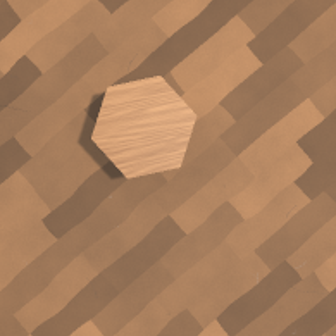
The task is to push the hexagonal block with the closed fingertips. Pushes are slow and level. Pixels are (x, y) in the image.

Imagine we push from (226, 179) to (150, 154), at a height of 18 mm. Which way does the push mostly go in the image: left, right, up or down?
left

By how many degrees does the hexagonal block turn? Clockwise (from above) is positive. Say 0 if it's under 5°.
27
